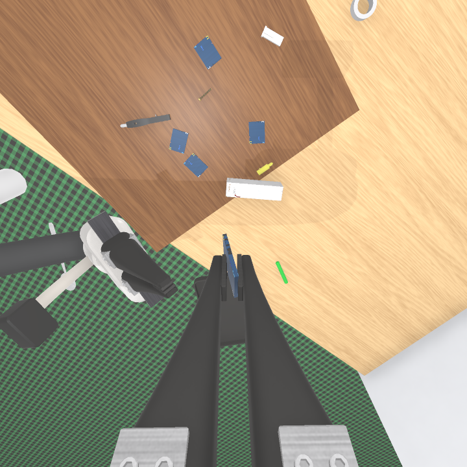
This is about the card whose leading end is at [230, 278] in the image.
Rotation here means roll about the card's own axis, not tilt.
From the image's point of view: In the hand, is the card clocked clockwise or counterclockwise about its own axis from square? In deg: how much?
14.0° counterclockwise
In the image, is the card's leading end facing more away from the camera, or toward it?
away
